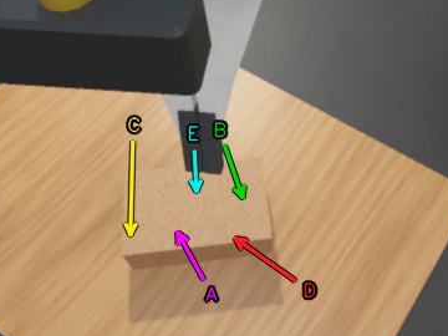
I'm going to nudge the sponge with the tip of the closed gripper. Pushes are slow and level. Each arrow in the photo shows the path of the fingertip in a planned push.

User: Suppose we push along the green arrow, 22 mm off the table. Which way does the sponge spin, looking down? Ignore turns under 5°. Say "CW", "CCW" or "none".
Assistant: CW
